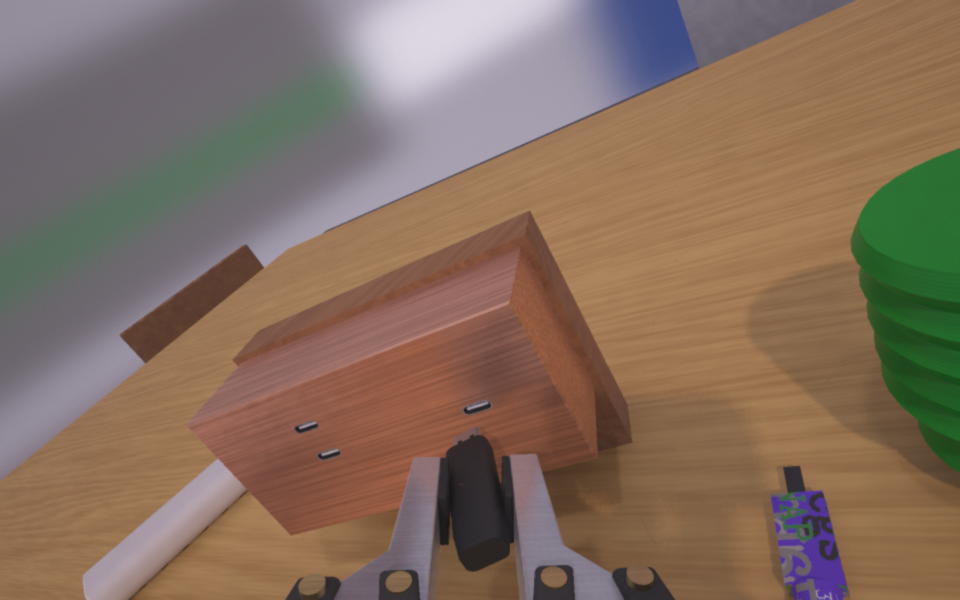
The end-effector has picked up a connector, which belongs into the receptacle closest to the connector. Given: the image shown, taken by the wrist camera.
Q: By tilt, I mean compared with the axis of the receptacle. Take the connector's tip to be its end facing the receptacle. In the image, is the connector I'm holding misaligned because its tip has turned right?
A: No
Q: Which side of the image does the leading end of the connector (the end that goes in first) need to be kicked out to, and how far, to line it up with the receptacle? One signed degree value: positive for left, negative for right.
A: -14°
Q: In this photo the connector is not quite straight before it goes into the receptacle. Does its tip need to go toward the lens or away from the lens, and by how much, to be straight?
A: Toward the lens, 10°
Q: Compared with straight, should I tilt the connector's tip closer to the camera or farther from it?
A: Closer to the camera.
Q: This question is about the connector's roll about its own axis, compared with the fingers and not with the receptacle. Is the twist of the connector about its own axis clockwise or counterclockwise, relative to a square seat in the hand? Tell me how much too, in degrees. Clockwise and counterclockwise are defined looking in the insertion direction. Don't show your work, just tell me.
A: counterclockwise, 25°
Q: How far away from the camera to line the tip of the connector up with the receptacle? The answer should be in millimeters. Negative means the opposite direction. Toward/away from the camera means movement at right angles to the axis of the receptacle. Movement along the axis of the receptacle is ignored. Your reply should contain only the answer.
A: -5
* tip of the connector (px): (466, 434)
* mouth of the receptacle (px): (477, 407)
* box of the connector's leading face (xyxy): [453, 426, 480, 442]
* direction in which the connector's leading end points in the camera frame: [-0.11, -0.39, 0.91]
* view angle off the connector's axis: 38°
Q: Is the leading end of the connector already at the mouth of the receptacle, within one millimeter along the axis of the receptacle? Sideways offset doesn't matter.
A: no
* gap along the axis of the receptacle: 5 mm
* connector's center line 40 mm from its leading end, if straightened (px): (435, 566)
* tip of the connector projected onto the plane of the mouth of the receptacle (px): (470, 421)
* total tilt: 16°
